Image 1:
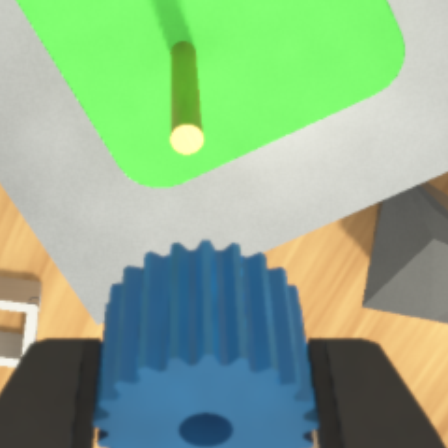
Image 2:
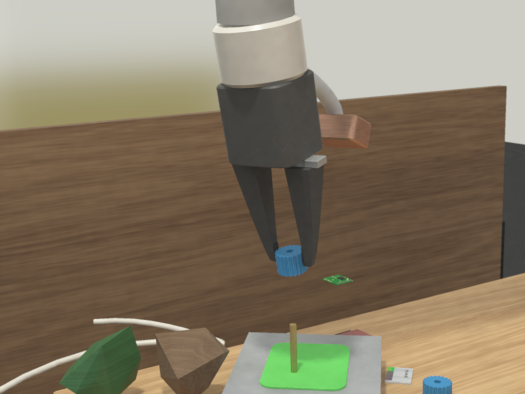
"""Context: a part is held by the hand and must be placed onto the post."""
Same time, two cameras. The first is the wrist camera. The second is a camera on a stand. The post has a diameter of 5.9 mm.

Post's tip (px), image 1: [187, 139]
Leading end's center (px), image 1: [203, 312]
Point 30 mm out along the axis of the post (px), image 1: [191, 229]
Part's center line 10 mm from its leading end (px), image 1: [204, 375]
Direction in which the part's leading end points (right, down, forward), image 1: [0.00, -0.54, 0.84]
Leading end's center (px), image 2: [292, 270]
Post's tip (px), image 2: [293, 324]
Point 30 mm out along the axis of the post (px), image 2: [292, 291]
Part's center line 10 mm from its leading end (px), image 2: [291, 259]
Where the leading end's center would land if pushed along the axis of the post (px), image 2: [293, 324]
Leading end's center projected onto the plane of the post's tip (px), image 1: [193, 141]
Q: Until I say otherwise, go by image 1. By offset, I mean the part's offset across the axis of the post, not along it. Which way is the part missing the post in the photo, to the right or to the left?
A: It's missing it to the right.
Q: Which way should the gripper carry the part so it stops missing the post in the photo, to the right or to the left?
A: It should carry it to the left.
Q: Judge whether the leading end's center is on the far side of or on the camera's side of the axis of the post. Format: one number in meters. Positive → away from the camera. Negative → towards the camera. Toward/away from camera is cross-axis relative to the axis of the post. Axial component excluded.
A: 0.000
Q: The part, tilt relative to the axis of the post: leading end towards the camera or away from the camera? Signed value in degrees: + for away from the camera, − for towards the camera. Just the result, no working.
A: -9.8
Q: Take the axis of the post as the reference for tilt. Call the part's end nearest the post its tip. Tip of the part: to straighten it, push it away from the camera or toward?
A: Away
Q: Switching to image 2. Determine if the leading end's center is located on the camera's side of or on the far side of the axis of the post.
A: Camera's side
